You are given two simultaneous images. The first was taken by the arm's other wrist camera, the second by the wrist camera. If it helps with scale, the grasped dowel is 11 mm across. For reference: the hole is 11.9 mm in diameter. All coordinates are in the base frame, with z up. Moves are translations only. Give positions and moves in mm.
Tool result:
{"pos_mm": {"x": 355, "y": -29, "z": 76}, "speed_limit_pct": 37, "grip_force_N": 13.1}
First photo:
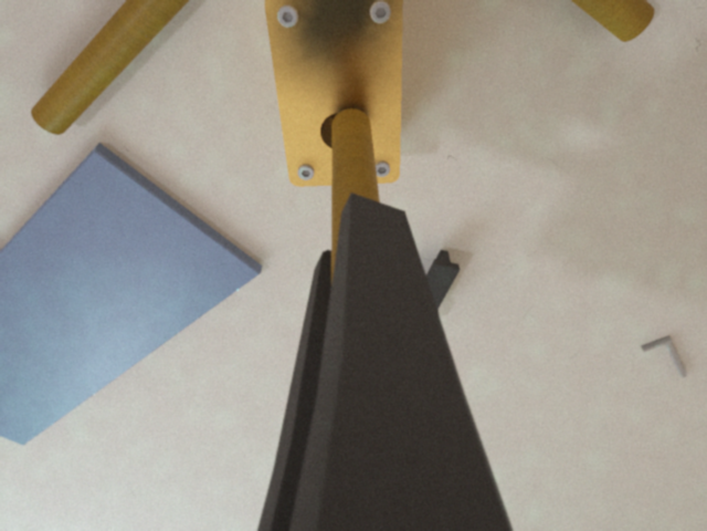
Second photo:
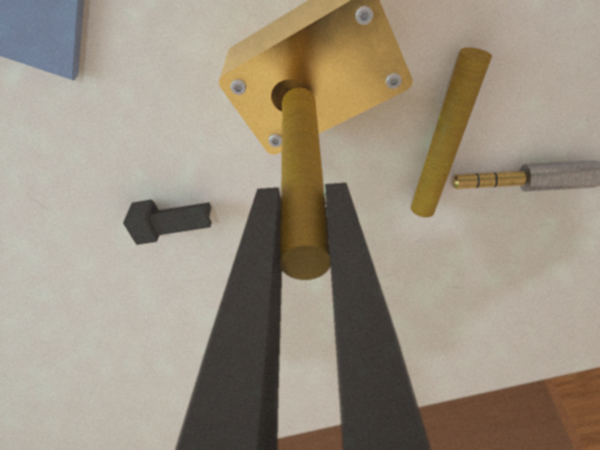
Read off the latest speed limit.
37%
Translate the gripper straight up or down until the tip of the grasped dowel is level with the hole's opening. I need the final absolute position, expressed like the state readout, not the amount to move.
{"x": 355, "y": -29, "z": 75}
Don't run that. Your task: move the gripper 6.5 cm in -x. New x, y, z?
{"x": 290, "y": -29, "z": 76}
